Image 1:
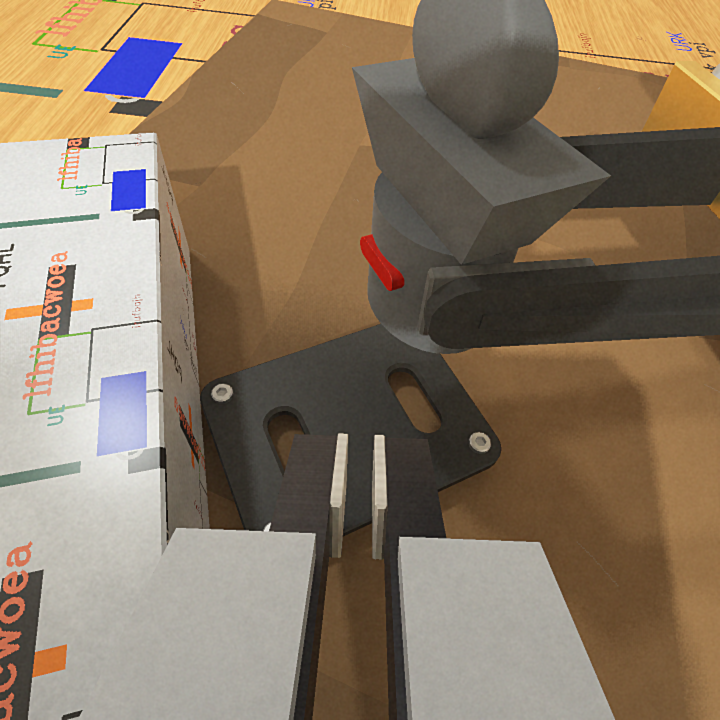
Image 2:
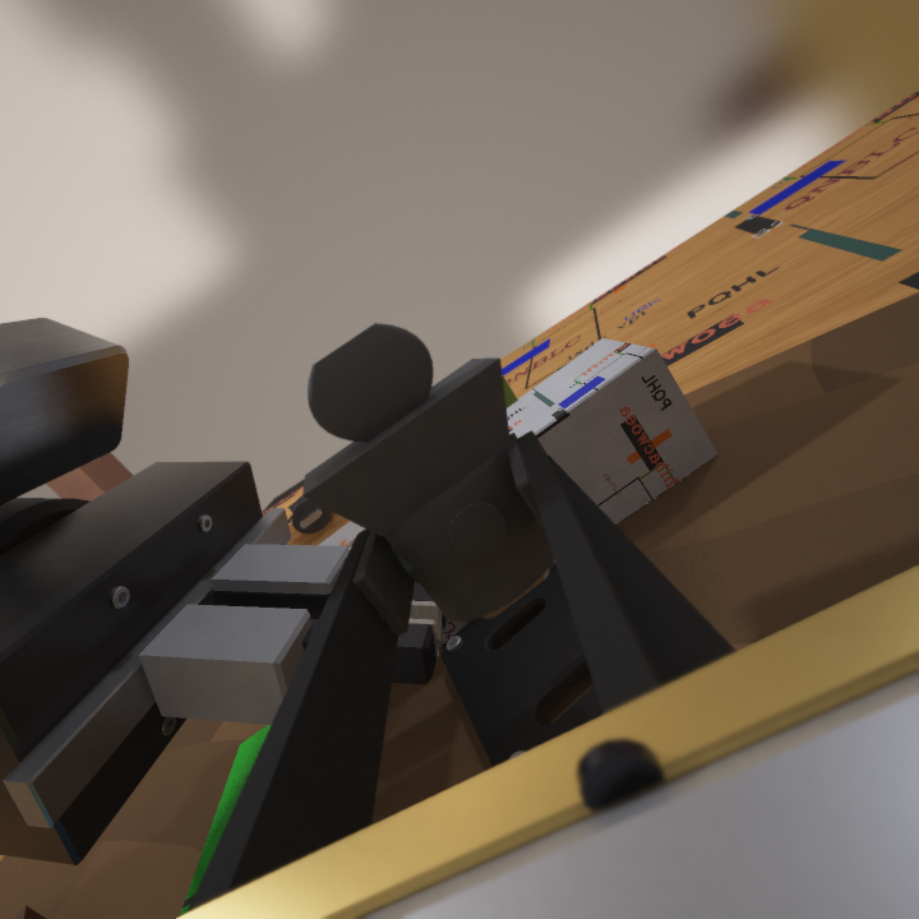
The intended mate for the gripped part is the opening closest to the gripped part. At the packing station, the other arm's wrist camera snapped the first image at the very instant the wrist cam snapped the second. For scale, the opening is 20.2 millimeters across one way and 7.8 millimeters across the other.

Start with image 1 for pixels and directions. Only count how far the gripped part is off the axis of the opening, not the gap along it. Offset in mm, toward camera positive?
-2.6 mm
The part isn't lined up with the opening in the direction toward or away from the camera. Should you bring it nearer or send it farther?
Nearer
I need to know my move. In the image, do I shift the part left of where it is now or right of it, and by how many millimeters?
Right of it, 2.7 mm
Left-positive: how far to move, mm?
-2.7 mm
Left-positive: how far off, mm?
2.7 mm
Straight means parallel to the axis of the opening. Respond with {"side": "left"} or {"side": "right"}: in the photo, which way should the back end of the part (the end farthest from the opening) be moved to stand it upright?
{"side": "right"}
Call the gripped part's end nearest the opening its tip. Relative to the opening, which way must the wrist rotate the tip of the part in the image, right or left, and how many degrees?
Left, 2 degrees
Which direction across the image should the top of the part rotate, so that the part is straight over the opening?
Right
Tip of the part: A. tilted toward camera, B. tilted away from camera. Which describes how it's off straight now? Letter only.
A
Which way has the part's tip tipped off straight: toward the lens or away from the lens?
Toward the lens, by 2°.
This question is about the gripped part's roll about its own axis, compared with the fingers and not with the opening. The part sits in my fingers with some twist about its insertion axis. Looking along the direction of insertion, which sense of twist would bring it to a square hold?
Clockwise
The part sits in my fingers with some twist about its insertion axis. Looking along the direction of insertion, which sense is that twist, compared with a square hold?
Counterclockwise
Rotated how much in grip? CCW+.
+17°
